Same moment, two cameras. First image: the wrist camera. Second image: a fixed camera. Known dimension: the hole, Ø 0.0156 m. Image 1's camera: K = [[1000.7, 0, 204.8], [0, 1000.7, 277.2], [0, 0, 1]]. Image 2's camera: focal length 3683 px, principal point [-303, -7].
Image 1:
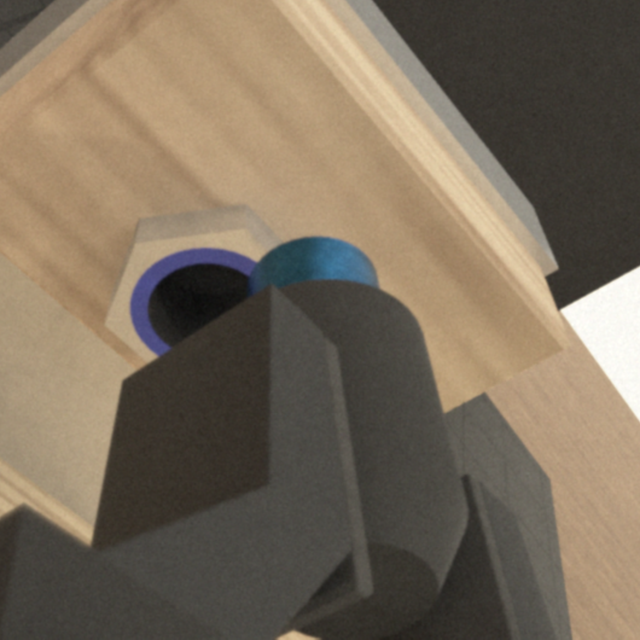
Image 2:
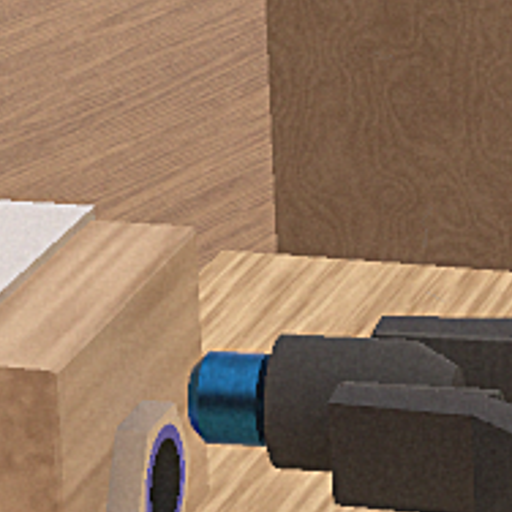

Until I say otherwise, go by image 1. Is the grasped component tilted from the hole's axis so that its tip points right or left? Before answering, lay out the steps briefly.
Tip at [310, 277]
10 mm back along its center line: [318, 334]
If it were straight, that would be at [314, 331]
The difference has a component of 3.7 px right
At about 9.25 px/mm, that's 3.7 / 9.25 = 0.4 mm
Its tail end leans asin(0.4 / 10) = 2° that way, so its tip points left
Answer: left
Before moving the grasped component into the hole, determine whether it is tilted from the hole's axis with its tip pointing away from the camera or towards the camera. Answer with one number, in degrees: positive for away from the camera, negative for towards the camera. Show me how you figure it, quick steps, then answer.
If it were straight, the grasped component would be seen about 36° from end-on
It's seen about 39° from end-on
Its tail end leans 39 - 36 = 3° away from the camera, so its tip points towards the camera
Answer: -3
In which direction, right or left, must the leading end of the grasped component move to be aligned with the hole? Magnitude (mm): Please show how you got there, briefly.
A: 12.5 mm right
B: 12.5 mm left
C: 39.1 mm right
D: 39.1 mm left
Tip at [310, 277], hole at [208, 312]
Gap along the axis ≈ 6.0 mm
Pushed straight in, it lands at [308, 247]
Its miss has a component of 100.4 px right
Scale that way ≈ 8.04 px/mm
Offset = 100.4 / 8.04 = 12.5 mm
Answer: B
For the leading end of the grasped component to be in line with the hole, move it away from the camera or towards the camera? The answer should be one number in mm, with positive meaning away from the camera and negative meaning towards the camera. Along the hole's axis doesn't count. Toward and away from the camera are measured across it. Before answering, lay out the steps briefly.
Image 1: tip at [310, 277], hole at [208, 312]
Image 2: tip at [195, 396], hole at [165, 484]
Let g be the gap along the axis, d the offset away from image 1's camera, and s the offset to the right in image 1
s ≈ 12.5 mm
In image 1 it looks -4.9 mm out along the axis: 0.62 g + 0.78 d - 0.06 s = -4.9
In image 2 it looks 3.8 mm out along the axis: 0.95 g + 0.3 d + 0.08 s = 3.8
Solving: g = 6.2 mm, d = -10.2 mm
Answer: 10.2
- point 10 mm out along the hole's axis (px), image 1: [204, 364]
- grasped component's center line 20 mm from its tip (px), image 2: [316, 403]
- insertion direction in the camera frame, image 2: [-0.90, -0.03, 0.43]
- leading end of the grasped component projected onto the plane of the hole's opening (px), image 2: [160, 393]
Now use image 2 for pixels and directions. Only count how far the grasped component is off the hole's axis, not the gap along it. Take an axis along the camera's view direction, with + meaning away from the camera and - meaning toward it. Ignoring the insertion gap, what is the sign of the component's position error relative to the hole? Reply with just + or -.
-
